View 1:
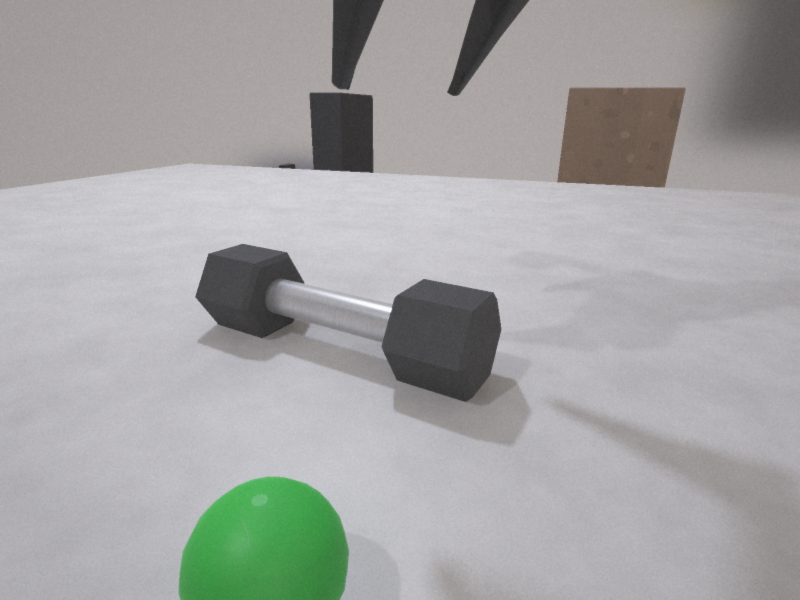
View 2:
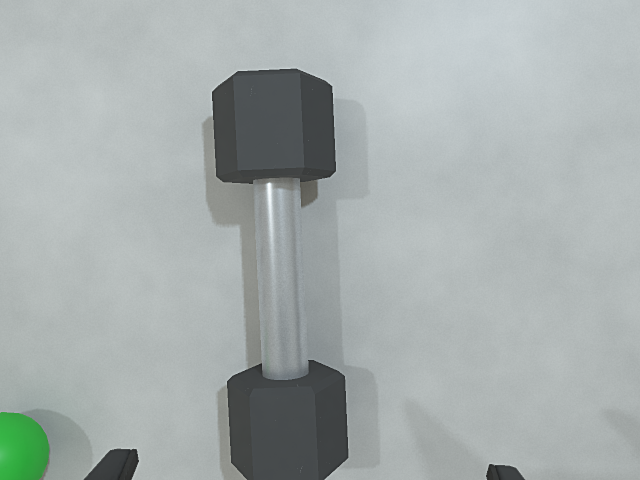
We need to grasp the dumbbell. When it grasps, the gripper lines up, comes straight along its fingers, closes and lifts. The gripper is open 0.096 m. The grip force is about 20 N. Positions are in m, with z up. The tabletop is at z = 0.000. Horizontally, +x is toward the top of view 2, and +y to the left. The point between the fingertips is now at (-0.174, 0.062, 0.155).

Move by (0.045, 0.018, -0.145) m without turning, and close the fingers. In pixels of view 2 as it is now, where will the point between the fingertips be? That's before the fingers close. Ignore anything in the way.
(284, 259)

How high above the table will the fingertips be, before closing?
0.009 m

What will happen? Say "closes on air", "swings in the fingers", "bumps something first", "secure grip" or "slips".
secure grip

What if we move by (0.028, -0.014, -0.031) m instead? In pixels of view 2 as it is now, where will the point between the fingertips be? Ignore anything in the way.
(356, 337)

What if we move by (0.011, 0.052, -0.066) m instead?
(185, 357)

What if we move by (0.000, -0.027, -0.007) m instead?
(407, 450)

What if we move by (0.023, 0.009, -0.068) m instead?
(293, 327)

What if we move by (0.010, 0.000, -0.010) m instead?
(313, 411)
